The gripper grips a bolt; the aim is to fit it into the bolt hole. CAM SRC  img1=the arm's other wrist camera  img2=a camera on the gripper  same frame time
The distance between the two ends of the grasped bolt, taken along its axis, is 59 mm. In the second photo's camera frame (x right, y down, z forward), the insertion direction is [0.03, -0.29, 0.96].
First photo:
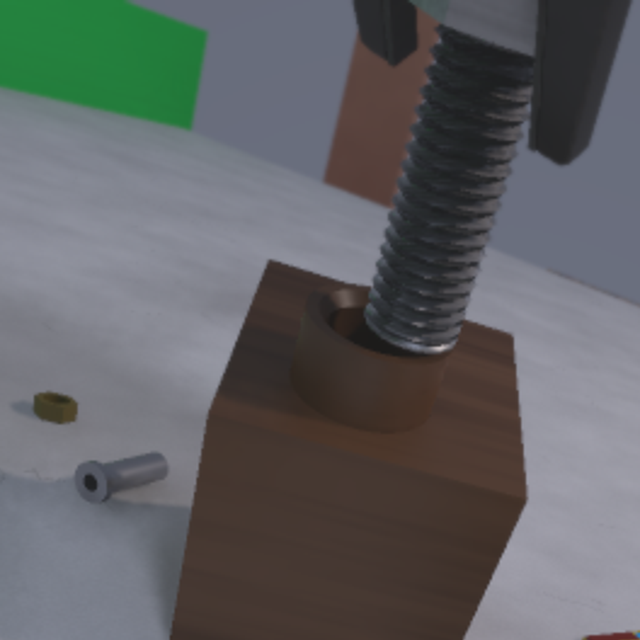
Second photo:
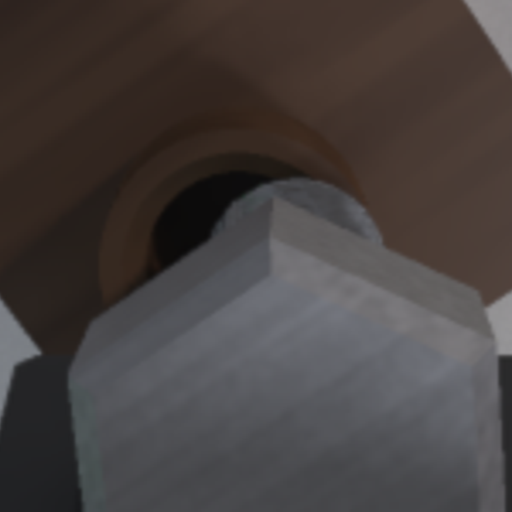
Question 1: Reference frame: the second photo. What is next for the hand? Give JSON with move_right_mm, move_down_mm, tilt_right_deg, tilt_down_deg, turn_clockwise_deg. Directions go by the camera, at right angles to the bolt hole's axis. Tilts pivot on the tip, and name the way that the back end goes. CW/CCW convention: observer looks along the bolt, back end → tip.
{"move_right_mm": -5.2, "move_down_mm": 0.7, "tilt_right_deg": 2, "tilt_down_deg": 0, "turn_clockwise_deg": 0}
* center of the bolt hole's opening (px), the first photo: (381, 322)
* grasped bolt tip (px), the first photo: (410, 330)
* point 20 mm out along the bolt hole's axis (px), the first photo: (415, 204)
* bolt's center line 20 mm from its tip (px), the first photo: (444, 209)
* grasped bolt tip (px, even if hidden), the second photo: (297, 264)
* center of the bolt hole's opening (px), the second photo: (238, 268)
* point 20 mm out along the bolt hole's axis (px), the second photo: (236, 324)
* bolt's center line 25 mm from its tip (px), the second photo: (295, 336)
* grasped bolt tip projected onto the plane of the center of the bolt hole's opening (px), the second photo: (297, 261)
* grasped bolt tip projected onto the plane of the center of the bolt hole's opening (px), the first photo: (407, 337)
